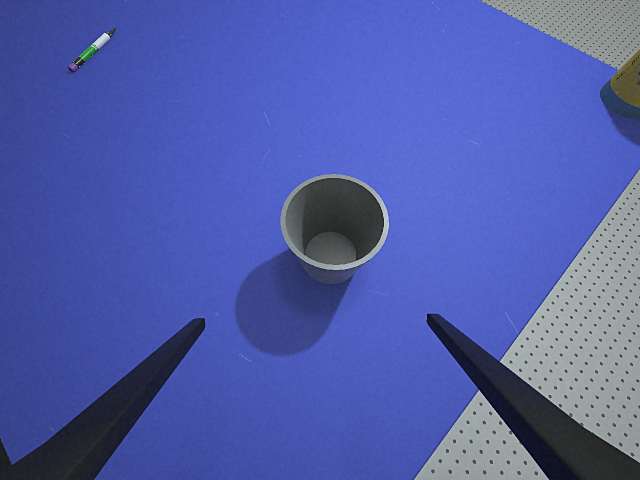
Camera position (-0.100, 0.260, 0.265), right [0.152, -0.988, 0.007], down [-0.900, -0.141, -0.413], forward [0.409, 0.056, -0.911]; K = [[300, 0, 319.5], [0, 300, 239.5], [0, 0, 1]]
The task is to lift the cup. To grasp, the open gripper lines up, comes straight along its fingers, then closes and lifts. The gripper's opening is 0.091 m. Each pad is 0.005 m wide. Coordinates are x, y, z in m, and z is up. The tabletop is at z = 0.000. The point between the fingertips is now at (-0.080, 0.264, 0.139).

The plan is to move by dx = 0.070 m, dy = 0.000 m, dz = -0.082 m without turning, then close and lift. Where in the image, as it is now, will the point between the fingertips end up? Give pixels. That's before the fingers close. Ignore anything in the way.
(331, 245)

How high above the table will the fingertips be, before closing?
0.057 m

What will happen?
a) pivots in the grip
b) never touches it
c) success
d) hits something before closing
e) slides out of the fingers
c

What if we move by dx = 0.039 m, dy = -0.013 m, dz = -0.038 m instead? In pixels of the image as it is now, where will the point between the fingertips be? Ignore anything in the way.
(350, 267)

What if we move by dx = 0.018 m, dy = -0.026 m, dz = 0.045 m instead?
(413, 246)
